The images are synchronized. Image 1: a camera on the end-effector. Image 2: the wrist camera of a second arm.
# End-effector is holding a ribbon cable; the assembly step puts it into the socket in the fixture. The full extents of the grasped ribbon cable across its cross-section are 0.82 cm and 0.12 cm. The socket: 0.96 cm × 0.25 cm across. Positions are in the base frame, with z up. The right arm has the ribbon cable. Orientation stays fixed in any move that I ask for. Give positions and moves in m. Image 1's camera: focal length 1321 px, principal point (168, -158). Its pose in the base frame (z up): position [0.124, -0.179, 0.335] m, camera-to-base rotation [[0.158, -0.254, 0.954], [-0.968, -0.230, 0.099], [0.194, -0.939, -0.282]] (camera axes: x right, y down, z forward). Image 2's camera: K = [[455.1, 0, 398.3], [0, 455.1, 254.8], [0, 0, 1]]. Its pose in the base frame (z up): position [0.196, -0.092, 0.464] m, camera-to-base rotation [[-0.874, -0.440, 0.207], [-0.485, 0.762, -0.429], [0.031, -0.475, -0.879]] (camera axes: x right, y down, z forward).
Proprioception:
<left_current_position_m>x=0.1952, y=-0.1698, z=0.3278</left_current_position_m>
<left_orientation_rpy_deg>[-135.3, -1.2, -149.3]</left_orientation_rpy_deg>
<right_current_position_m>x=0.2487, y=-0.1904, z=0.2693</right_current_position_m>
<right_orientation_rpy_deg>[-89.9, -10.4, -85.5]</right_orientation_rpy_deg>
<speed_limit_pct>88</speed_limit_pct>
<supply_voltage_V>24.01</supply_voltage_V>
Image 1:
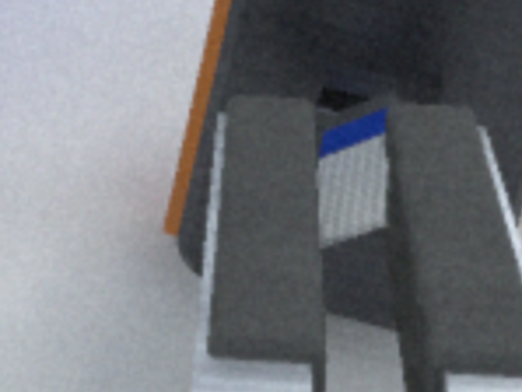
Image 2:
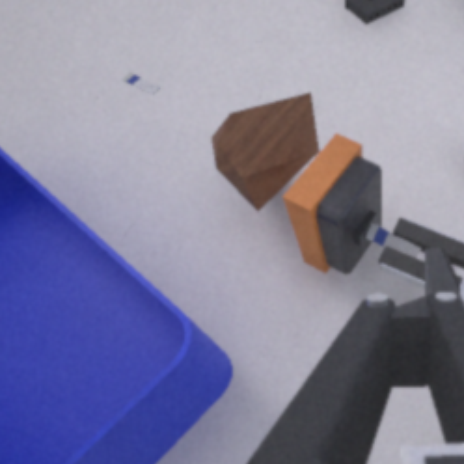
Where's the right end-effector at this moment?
x=0.2487, y=-0.1904, z=0.2693

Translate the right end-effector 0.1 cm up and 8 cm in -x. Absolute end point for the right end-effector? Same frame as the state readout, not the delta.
x=0.1687, y=-0.1904, z=0.2703
